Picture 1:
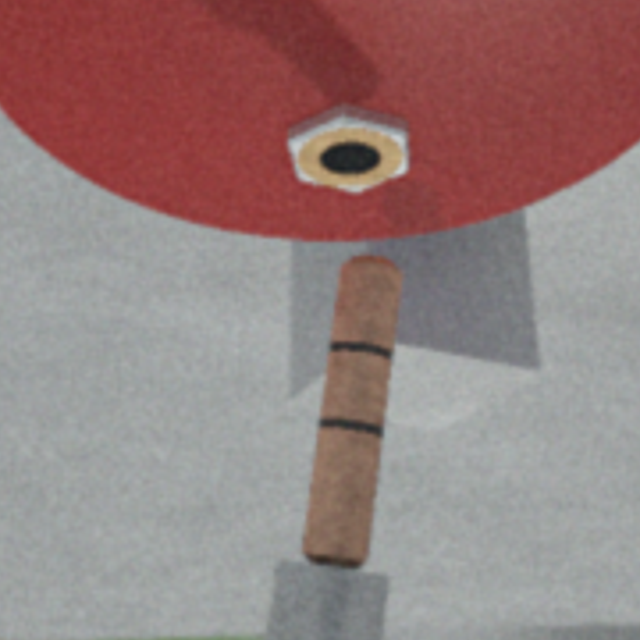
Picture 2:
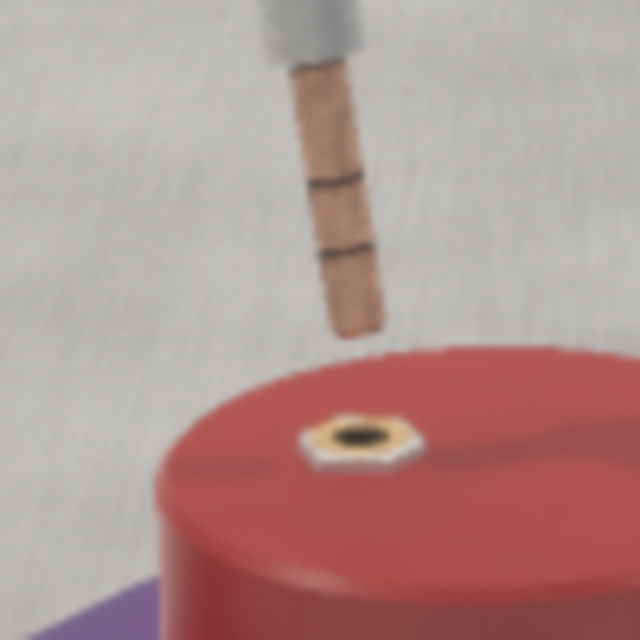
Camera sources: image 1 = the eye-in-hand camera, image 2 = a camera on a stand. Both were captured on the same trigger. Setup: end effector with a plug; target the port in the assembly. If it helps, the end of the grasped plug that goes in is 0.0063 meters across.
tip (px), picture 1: (372, 262)
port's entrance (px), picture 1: (350, 158)
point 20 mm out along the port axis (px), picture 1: (353, 331)
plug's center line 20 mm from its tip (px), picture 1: (346, 460)
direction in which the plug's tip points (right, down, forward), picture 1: [0.14, -0.96, 0.23]
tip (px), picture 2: (359, 334)
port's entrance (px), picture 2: (361, 436)
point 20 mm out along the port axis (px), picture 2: (356, 264)
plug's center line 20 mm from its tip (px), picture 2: (330, 151)
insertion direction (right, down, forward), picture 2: [0.06, 0.89, 0.46]
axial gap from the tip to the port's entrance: 12.8 mm
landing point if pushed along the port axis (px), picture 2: (362, 444)
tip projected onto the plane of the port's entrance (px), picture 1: (369, 154)

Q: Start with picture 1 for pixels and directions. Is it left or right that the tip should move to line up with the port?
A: left

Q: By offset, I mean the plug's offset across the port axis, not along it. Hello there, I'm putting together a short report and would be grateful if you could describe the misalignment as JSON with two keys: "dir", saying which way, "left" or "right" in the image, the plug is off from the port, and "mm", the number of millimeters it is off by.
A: {"dir": "right", "mm": 2.1}

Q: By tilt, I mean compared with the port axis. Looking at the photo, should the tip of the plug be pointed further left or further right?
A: It should be pointed further left.

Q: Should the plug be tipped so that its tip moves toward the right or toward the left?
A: Its tip should move toward the left.

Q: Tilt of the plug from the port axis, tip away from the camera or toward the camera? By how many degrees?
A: toward, 10 degrees

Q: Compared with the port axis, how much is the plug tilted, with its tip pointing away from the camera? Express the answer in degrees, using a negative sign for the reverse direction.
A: -10

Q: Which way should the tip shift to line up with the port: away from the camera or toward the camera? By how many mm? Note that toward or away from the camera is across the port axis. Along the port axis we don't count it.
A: away, 0.7 mm
